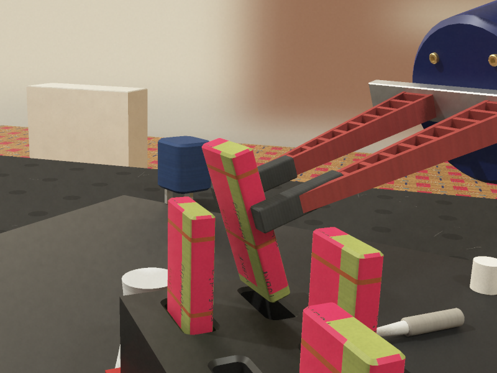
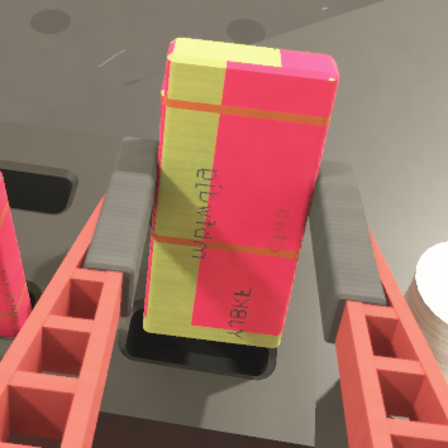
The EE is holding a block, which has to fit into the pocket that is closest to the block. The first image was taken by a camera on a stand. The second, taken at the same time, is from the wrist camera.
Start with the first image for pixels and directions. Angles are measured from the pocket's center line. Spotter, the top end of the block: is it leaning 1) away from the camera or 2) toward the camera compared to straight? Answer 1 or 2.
2

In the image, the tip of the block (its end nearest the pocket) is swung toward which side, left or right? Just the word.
right

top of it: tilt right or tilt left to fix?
right

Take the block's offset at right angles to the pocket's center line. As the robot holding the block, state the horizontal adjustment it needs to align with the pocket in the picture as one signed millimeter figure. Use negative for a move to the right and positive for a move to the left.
-1.2 mm

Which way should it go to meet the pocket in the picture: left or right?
Right

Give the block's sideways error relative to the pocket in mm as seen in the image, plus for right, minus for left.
-1.2 mm

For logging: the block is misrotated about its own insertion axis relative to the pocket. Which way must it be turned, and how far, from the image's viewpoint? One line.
clockwise 3 degrees

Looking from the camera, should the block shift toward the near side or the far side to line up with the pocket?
Near side
